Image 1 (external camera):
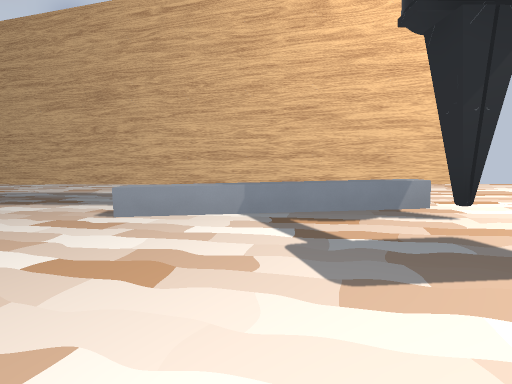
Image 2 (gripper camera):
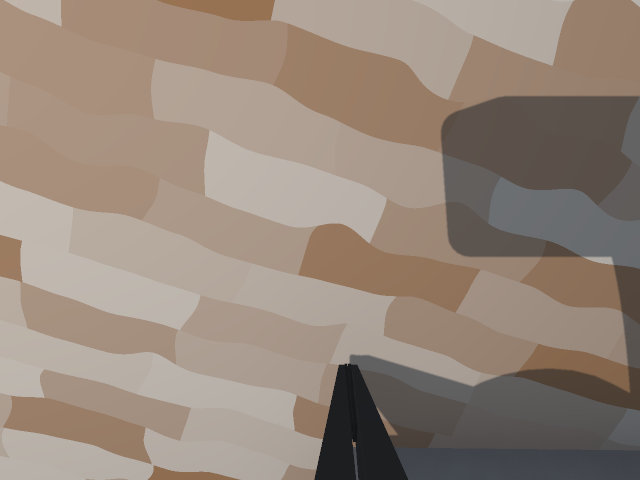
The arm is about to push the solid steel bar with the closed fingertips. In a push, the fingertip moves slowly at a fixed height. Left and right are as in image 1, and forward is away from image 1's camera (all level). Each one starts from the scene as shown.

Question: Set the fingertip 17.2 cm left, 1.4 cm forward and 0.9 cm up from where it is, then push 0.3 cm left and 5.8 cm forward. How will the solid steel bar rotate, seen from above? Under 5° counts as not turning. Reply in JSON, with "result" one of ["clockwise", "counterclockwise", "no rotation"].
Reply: {"result": "clockwise"}

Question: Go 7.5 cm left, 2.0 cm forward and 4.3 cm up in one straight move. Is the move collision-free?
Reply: Yes

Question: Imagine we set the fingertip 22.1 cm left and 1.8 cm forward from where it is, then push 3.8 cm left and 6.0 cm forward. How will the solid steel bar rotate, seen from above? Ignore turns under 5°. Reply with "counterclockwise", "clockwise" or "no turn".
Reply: clockwise

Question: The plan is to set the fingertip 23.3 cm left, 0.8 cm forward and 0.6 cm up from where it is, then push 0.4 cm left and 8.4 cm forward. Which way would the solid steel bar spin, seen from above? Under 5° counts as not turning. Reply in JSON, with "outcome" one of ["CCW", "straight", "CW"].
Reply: {"outcome": "CW"}

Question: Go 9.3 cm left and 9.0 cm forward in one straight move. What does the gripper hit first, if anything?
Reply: The solid steel bar

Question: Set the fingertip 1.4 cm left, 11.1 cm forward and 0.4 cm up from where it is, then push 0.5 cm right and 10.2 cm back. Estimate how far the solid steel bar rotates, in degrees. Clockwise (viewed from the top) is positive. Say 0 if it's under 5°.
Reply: 22

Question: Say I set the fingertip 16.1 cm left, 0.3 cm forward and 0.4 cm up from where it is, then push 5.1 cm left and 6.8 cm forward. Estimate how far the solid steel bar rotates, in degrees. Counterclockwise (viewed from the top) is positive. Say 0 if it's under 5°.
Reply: -15

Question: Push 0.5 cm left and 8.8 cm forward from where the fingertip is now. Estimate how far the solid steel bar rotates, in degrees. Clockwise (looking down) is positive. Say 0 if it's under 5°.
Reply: -15

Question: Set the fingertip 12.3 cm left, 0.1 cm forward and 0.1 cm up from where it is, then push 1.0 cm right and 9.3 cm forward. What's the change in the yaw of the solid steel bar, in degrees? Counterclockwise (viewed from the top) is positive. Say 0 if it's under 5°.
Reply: 13

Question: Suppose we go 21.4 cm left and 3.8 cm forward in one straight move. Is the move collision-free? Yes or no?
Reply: No

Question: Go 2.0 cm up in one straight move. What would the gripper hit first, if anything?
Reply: Nothing

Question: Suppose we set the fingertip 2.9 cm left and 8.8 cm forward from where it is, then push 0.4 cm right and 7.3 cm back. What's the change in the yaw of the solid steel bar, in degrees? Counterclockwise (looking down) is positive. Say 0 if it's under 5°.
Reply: -21

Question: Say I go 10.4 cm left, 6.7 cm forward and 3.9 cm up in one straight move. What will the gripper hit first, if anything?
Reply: Nothing
